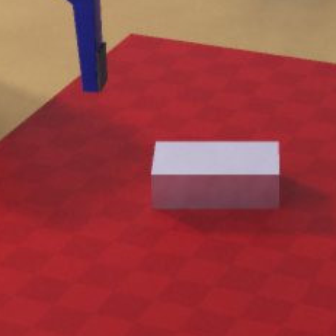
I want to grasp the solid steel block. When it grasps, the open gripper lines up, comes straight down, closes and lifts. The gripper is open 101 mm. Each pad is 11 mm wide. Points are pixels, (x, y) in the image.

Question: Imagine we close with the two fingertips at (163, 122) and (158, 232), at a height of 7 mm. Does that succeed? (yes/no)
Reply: yes
